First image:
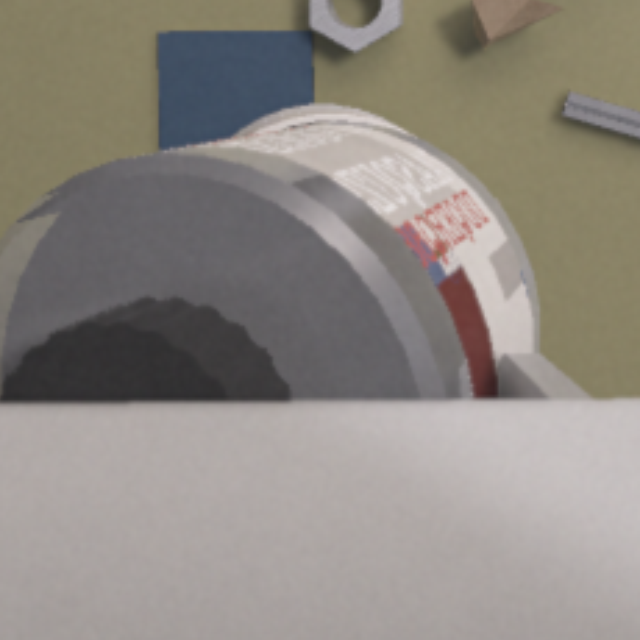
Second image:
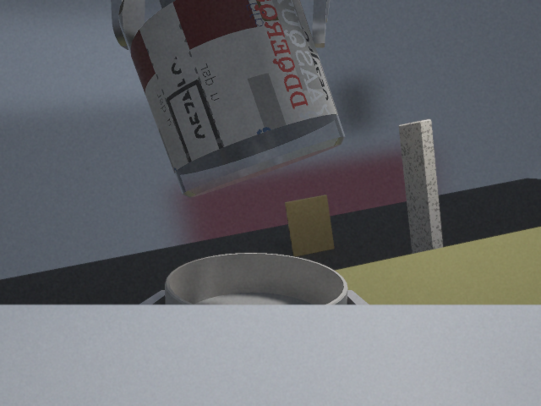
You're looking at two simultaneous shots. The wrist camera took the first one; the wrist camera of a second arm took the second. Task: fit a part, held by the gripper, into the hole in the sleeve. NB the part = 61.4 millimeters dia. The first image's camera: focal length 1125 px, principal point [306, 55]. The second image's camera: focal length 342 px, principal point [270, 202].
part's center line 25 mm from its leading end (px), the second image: [242, 106]
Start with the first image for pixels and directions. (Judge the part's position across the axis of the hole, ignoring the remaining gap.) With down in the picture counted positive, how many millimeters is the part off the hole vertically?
-3.1 mm
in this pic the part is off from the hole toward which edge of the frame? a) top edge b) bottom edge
a
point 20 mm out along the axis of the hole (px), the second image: [259, 223]
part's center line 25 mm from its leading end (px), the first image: [296, 349]
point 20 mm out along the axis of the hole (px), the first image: [337, 304]
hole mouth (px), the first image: [331, 281]
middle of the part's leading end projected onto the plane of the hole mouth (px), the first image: [336, 265]
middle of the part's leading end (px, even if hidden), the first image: [350, 310]
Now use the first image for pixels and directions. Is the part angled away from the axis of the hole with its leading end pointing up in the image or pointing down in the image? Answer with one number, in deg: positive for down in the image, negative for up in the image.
-0.3
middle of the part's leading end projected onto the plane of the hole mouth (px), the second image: [261, 274]
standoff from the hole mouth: 39.1 mm
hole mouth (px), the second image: [257, 276]
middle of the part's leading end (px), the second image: [265, 171]
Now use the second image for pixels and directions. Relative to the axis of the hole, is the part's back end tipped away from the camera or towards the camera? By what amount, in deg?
3.7 degrees away
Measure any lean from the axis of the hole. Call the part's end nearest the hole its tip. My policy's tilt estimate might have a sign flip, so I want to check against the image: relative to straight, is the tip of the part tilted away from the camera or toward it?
The tip is tilted toward the camera.
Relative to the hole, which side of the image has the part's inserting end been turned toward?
Right
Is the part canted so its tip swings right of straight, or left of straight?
Right
